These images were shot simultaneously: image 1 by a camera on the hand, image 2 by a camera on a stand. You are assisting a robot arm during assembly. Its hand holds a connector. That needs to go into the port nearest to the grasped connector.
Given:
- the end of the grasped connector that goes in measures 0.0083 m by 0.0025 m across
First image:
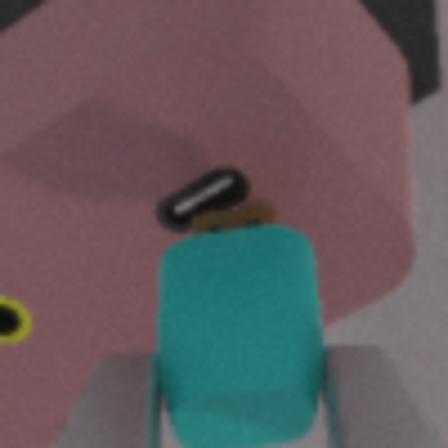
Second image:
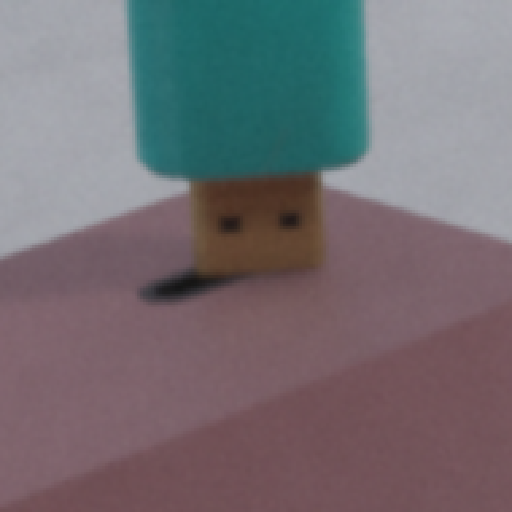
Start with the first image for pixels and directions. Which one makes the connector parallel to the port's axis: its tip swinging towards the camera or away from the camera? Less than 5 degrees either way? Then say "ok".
ok
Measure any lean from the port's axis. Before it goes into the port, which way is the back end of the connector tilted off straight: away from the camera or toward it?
The back end is tilted 3° toward the camera.
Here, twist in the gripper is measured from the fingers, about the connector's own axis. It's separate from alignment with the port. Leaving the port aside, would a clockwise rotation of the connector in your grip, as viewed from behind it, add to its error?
No
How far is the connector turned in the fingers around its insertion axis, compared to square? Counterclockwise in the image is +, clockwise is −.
7°
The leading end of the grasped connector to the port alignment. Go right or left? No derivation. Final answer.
Left
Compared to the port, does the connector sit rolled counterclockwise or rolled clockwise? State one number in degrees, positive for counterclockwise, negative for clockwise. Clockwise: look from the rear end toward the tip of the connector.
-29
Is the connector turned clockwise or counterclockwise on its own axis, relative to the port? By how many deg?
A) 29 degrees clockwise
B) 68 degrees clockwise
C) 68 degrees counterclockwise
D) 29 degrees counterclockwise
A
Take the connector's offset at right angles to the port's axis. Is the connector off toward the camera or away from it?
away
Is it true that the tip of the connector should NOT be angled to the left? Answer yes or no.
yes
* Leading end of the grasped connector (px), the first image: (234, 216)
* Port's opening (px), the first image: (202, 200)
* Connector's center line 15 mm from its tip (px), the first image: (239, 318)
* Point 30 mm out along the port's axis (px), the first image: (167, 430)
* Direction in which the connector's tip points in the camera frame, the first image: [-0.02, -0.58, 0.82]
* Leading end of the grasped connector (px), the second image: (260, 268)
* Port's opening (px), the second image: (212, 275)
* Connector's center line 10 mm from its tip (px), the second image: (251, 111)
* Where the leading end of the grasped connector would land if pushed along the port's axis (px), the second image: (262, 276)
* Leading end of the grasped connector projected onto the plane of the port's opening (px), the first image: (235, 213)
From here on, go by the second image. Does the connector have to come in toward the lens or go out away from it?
out
